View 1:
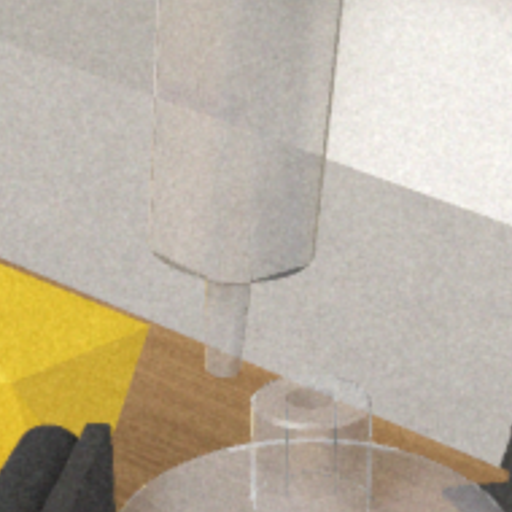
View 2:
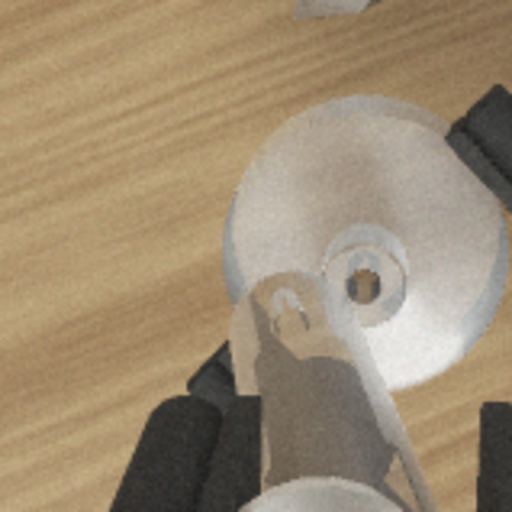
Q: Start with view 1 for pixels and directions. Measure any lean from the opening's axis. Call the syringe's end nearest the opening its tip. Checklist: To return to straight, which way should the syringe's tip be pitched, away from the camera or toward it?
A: The tip should be pitched 6° toward the camera.
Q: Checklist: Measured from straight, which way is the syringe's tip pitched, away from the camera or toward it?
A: The tip is pitched 6° away from the camera.
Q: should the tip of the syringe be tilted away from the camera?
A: no
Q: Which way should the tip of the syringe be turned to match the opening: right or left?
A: Right
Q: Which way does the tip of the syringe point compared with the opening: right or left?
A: Left
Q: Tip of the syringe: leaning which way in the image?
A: Left
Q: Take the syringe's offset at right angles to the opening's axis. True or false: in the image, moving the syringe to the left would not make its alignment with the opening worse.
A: False
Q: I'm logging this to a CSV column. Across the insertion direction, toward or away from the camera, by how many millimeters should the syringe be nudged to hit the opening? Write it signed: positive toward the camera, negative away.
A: 6
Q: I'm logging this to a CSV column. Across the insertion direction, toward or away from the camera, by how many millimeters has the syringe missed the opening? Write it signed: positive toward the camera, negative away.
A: -6
